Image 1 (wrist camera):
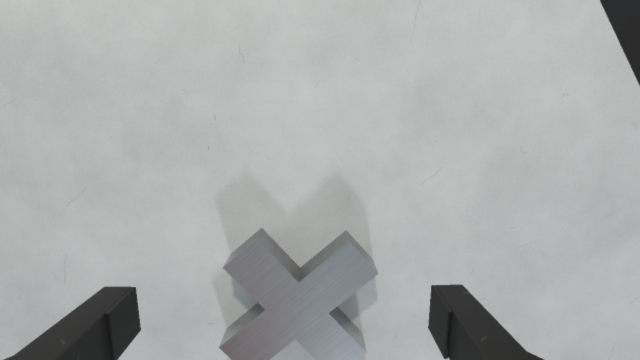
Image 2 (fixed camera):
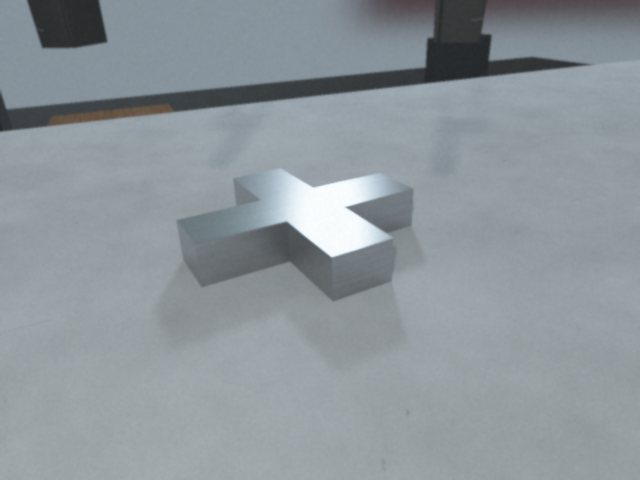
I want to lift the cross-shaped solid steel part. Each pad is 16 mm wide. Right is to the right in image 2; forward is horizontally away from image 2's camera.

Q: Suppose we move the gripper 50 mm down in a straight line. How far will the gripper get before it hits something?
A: All the way
